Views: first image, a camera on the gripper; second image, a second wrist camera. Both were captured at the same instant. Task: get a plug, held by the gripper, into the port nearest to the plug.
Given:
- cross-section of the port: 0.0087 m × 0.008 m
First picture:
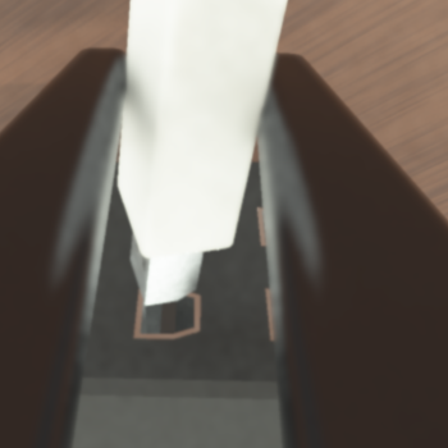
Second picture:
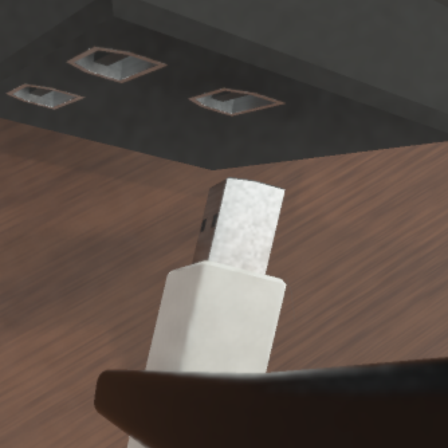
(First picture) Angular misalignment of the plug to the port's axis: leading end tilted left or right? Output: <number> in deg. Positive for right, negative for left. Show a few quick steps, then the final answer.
Leading end at (163, 278)
30 mm back along its center line: (189, 94)
If it were straight, that would be at (153, 80)
The difference has a component of 34.9 px right
At about 9.14 px/mm, that's 34.9 / 9.14 = 3.8 mm
Its rear end leans asin(3.8 / 30) = 7° that way, so its leading end points left
Answer: -7
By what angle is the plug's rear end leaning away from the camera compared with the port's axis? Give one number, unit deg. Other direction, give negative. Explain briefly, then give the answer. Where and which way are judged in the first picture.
Leading end at (163, 278)
30 mm back along its center line: (189, 94)
If it were straight, that would be at (153, 80)
The difference has a component of 12.5 px closer to the camera
At about 4.32 px/mm, that's 12.5 / 4.32 = 2.9 mm
Its rear end leans asin(2.9 / 30) = 6° that way, so its leading end points farther from the camera
Answer: -6
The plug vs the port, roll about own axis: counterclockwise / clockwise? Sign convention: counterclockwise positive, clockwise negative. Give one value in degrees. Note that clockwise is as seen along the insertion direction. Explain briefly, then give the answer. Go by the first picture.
Across its leading end, its midline runs from (137, 282) to (189, 274)
Matched to the port, that would run from (136, 276) to (190, 281)
So it's rolled about 19° counterclockwise
Answer: 19
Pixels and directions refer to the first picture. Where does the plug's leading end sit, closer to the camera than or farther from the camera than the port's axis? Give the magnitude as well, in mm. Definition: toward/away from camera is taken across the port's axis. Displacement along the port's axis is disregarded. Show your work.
The first picture: leading end at (163, 278), port at (168, 312)
The second picture: leading end at (244, 188), port at (231, 101)
Let g be the gap along the axis, d the offset away from the first picture's camera, and s the offset to the right in the first picture
s ≈ -0.4 mm
In the first picture it looks 4.4 mm out along the axis: 0.69 g + 0.73 d = 4.4
In the second picture it looks 10.6 mm out along the axis: 0.96 g + 0.22 d - 0.16 s = 10.6
Solving: g = 12.2 mm, d = -5.5 mm
Answer: 5.5 mm closer
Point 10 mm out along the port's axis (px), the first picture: (165, 263)
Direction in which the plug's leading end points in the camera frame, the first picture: [-0.08, 0.78, 0.63]
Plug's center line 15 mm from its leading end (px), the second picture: (218, 296)
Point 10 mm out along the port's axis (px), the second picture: (218, 174)
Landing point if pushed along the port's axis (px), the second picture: (261, 93)
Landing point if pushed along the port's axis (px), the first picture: (166, 340)
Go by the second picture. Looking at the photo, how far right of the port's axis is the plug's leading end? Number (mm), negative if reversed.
3.6
